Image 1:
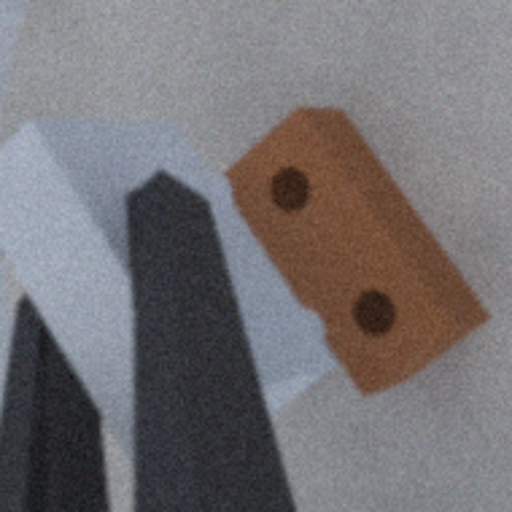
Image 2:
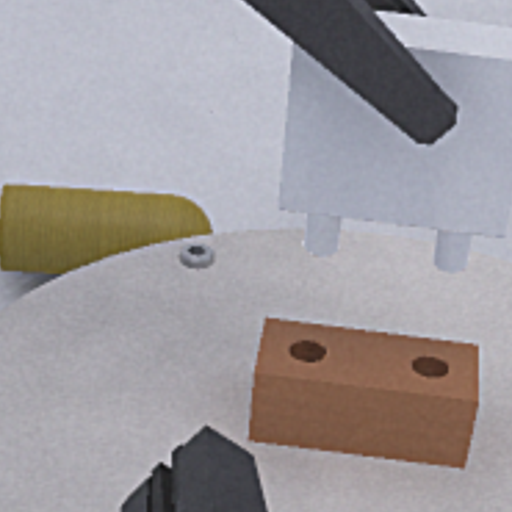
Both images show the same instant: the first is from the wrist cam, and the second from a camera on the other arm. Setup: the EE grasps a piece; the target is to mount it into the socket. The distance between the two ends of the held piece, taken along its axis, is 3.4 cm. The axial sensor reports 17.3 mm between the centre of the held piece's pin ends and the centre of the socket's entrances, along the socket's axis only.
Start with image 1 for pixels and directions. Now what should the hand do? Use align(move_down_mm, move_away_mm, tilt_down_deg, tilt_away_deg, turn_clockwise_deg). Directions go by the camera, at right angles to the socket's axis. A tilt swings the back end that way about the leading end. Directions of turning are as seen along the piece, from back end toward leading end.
align(0.0, -0.3, 0, 0, 0)
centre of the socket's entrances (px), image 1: [330, 250]
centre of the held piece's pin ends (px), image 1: [260, 261]
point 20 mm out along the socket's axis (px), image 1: [250, 262]
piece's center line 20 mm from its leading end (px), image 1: [162, 276]
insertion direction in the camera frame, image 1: [0.49, -0.01, 0.87]
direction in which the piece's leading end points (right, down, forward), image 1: [0.49, -0.01, 0.87]
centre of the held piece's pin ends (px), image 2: [384, 258]
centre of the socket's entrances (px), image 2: [369, 358]
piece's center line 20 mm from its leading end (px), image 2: [403, 129]
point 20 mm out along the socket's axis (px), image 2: [386, 242]
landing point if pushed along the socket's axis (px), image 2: [370, 357]
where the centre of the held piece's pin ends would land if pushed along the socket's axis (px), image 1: [328, 250]
